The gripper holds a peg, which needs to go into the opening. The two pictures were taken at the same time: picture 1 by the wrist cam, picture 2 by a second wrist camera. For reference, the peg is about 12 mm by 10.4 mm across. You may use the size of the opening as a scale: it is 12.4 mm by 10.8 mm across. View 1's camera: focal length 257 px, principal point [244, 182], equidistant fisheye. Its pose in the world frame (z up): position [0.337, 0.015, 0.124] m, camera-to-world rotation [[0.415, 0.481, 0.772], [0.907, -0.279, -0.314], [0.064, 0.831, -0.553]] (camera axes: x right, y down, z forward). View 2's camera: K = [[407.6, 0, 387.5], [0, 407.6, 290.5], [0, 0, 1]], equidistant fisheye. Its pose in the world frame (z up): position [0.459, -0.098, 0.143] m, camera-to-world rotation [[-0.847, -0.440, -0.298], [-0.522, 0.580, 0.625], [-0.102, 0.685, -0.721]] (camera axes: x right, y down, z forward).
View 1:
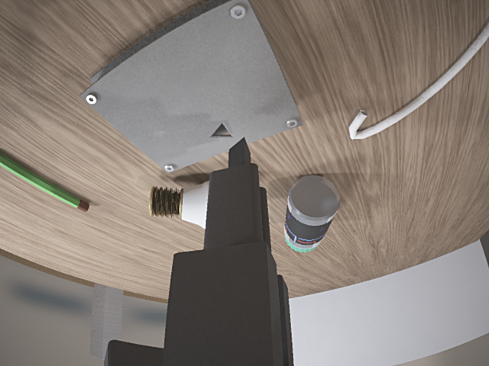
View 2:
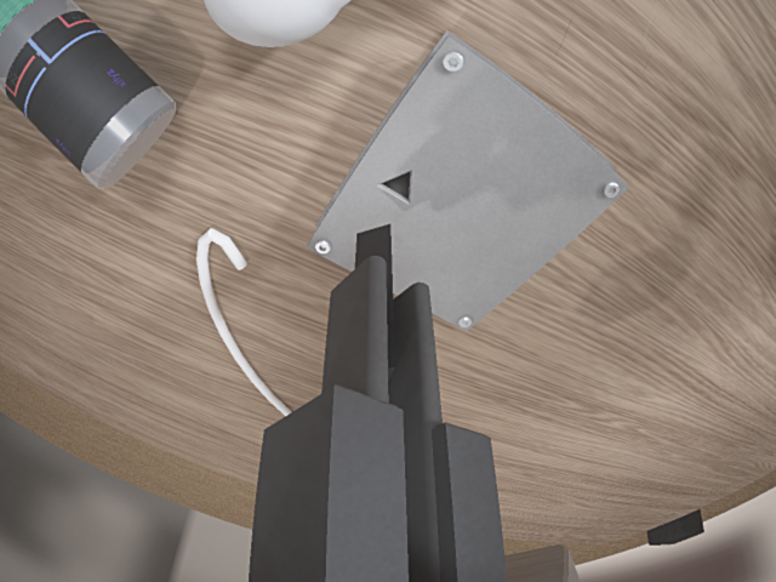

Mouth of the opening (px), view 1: [221, 132]
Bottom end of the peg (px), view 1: [241, 146]
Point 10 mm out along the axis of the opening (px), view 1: [222, 145]
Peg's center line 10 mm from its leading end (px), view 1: [241, 159]
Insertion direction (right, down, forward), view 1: [-0.06, -0.83, 0.55]
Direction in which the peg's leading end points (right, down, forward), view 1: [-0.01, -0.75, 0.66]
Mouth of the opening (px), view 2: [399, 186]
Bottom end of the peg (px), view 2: [377, 235]
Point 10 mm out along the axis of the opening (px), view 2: [396, 201]
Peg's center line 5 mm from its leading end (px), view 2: [377, 245]
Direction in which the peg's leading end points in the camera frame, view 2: [-0.01, -0.75, 0.66]
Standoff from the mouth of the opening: 15.9 mm
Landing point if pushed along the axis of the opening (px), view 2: [382, 210]
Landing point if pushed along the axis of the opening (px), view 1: [239, 125]
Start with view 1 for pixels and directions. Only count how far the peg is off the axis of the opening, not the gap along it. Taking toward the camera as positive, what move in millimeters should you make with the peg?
-5.2 mm
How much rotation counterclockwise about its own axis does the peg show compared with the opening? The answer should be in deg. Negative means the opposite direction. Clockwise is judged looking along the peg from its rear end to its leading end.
-8.7
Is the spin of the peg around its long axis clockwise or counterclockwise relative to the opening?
Clockwise
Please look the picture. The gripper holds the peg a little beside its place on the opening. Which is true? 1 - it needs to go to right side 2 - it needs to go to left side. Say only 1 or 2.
2
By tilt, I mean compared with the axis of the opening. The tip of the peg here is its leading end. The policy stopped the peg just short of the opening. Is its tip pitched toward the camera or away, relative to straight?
Its tip is pitched away from the camera.
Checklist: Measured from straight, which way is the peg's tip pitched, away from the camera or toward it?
The tip is pitched 7.9° away from the camera.
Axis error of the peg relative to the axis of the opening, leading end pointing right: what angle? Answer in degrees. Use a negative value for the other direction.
+2.9
